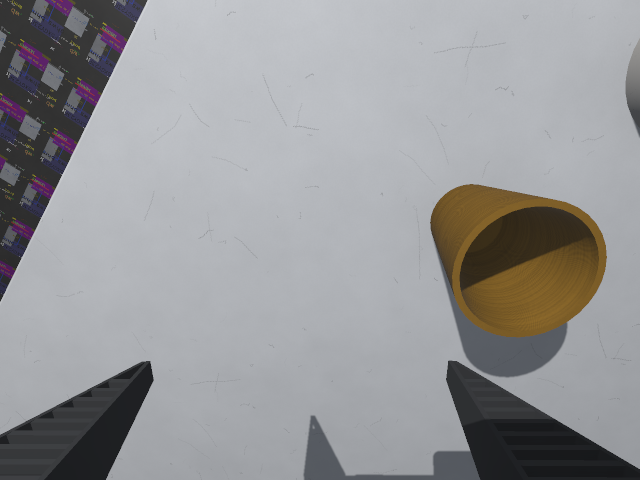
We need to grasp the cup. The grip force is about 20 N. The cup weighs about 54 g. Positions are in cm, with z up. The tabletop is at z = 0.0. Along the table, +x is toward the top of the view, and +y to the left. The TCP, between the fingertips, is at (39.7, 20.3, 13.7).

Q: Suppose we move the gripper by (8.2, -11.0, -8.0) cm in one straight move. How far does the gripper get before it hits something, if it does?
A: All the way
